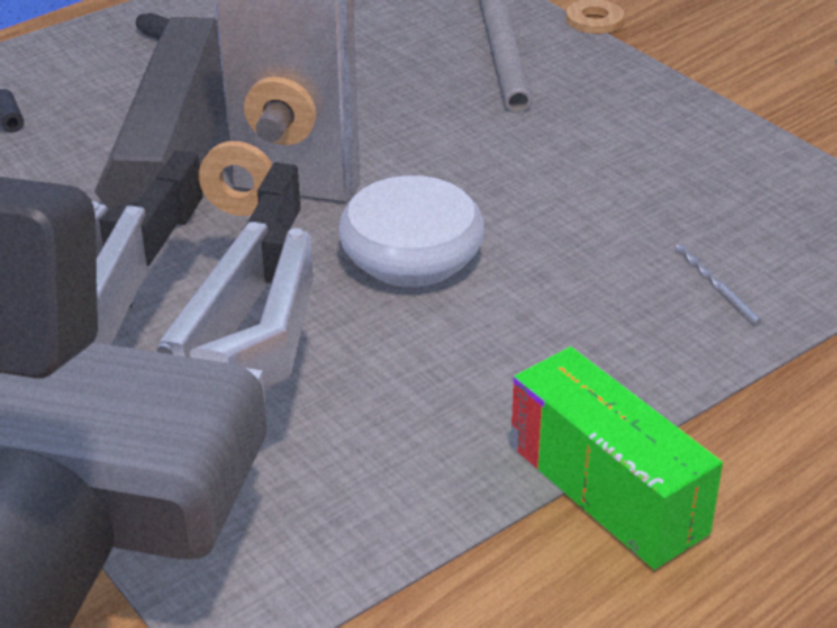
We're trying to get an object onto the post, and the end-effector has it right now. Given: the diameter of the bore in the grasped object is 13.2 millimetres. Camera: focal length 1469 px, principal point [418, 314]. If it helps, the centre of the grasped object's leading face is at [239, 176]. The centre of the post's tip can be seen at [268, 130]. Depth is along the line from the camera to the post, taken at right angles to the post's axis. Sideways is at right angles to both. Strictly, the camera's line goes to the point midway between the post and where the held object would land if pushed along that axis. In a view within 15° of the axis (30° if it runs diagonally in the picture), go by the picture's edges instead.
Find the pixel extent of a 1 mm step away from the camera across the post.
2.1
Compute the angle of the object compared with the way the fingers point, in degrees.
7°
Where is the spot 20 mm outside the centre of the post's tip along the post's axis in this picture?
[251, 157]
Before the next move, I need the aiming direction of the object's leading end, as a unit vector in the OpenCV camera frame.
[0.19, -0.51, 0.84]
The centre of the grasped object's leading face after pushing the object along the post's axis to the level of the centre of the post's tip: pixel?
[268, 129]
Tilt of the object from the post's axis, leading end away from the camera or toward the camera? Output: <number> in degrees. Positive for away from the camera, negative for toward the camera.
+7
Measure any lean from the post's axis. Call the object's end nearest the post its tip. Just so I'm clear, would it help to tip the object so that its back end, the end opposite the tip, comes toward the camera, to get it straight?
No
